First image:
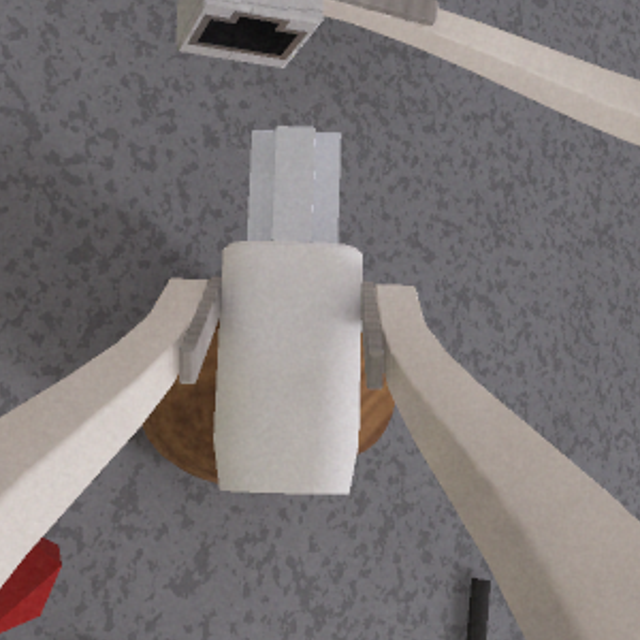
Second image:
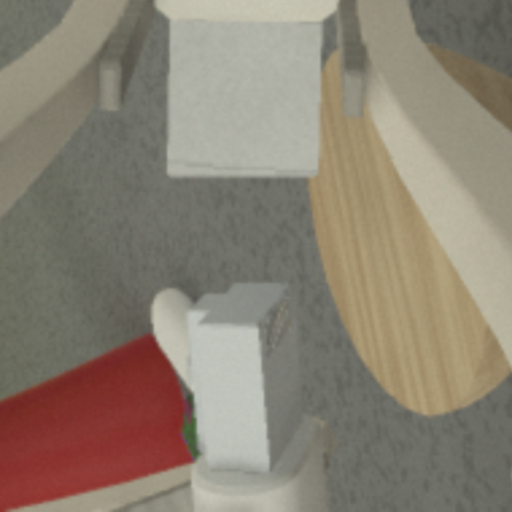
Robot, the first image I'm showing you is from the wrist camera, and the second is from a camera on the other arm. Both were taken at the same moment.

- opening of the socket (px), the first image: (247, 37)
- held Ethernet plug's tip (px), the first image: (297, 137)
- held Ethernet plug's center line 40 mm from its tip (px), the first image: (285, 445)
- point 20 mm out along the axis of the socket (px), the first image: (243, 178)
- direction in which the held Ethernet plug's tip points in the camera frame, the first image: [0.03, -0.97, 0.22]
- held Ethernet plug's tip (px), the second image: (245, 302)
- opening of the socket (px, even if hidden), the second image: (240, 157)
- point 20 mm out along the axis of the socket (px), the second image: (236, 339)
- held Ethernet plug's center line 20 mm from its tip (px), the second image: (261, 492)
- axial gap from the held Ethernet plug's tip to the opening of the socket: 13.1 mm
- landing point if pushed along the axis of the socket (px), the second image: (248, 176)
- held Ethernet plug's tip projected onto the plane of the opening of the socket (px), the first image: (297, 48)
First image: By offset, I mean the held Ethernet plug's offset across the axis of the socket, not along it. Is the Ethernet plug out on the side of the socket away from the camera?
Yes
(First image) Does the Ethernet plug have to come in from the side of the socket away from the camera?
Yes
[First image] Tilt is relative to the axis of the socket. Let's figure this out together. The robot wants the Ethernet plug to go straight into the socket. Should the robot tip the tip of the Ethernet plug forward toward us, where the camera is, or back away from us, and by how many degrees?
Back away from us, 6 degrees.
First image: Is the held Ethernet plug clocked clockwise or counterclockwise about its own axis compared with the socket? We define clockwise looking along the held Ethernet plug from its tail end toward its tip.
counterclockwise
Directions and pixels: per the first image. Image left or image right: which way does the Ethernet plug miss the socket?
Image right
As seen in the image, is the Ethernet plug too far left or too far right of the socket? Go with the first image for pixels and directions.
Too far right
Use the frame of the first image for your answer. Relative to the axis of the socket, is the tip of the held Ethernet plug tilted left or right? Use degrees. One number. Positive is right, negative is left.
1
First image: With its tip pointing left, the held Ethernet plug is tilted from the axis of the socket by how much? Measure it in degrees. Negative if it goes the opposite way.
-1
